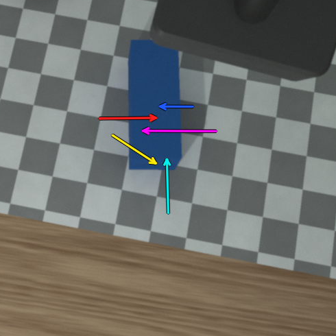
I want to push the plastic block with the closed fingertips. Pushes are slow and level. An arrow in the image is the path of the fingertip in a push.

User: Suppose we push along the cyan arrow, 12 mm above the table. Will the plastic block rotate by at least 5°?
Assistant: No.
